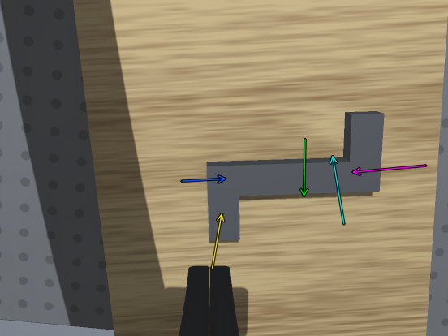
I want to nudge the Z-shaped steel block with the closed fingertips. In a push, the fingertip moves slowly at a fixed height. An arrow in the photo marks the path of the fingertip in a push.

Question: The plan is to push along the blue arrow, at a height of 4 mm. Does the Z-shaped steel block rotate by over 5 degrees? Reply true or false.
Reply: false
